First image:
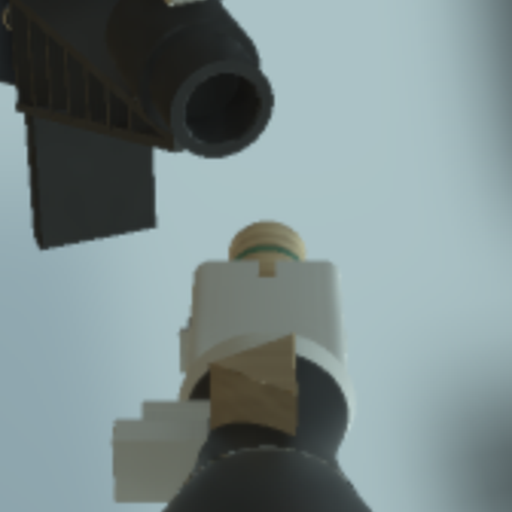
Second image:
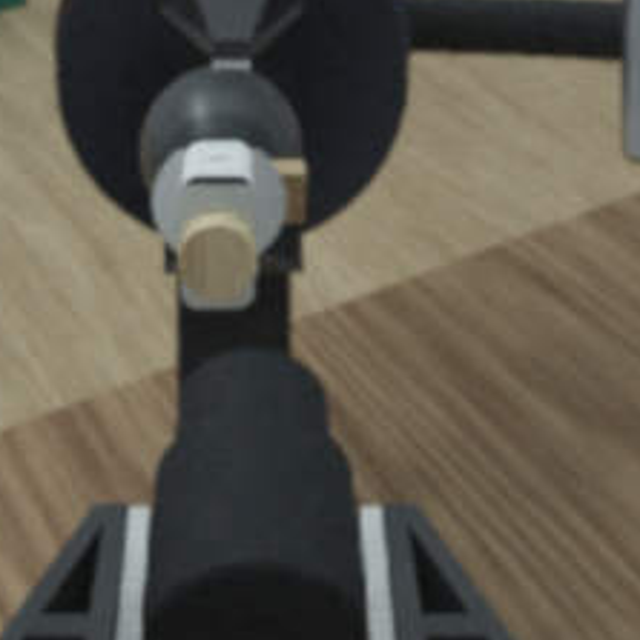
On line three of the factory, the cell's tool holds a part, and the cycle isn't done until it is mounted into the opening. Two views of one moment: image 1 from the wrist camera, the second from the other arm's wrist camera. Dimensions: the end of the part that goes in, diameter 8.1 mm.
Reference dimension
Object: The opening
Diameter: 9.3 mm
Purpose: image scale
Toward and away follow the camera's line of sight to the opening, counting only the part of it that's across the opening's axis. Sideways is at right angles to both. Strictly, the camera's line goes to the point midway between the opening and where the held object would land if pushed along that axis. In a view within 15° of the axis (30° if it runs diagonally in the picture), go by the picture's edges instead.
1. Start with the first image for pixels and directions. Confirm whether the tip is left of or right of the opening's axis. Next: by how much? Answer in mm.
4.9 mm left
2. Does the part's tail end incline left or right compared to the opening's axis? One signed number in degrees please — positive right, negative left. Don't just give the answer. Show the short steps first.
Tip at (267, 252)
30 mm back along its center line: (266, 446)
If it were straight, that would be at (385, 430)
The difference has a component of 105.7 px left
At about 11.6 px/mm, that's 105.7 / 11.6 = 9.1 mm
Its tail end leans asin(9.1 / 30) = 18° that way, so its tip points right
Answer: -18
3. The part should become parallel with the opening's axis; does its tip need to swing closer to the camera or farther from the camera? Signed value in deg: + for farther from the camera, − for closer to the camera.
-10
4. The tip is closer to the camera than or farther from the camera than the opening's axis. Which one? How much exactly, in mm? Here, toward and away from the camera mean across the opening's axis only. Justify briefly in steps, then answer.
The first image: tip at (267, 252), opening at (222, 109)
The second image: tip at (216, 262), opening at (252, 408)
Let g be the gap along the axis, d the offset away from the first image's camera, and s the offset to the right in the first image
s ≈ -4.9 mm
In the first image it looks 14.7 mm out along the axis: 0.55 g + 0.84 d + 0.02 s = 14.7
In the second image it looks -3.4 mm across the axis (right is positive): -0.87 d + 0.5 s = -3.4
Solving: g = 25.2 mm, d = 1.1 mm
Answer: 1.1 mm farther
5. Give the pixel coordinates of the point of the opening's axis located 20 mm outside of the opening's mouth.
(282, 192)
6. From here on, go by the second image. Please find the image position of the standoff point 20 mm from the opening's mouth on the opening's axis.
(250, 264)
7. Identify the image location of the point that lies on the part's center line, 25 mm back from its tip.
(219, 200)
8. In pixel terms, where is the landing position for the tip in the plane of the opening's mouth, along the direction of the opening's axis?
(213, 443)
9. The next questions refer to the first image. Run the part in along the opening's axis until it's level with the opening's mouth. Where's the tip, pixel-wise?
(192, 140)
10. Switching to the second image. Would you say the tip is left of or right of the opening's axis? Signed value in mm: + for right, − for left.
-3.3
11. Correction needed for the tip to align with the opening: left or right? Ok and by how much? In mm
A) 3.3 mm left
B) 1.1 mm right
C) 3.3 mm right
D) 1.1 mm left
C
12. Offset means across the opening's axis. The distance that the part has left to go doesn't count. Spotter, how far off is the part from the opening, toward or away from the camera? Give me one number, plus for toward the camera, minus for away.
-3.8 mm
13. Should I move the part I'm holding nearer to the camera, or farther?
I should move it nearer.
